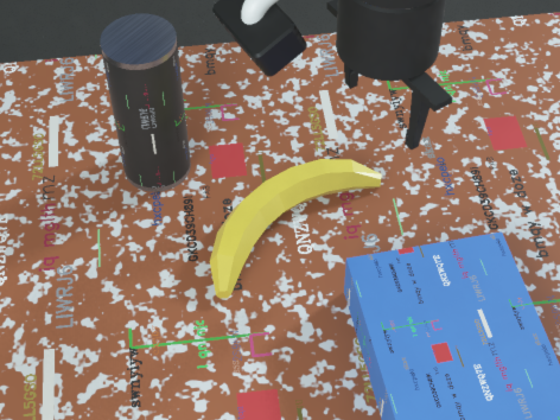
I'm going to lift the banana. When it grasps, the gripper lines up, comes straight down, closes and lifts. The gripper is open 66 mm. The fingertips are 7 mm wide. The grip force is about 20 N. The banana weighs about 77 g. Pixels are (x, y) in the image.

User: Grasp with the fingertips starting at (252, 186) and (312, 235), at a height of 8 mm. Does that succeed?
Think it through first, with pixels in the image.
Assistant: Way in: clear.
The fingers overlap it by 19 mm from their tips.
Width at the pads: 30 mm
Once gripped, the pads press on it head-on.
Weight: about 77 g
Center of mass: (279, 206), 9 mm horizontally from the middle of where it's gripped
The pads can hold that.
Answer: Yes
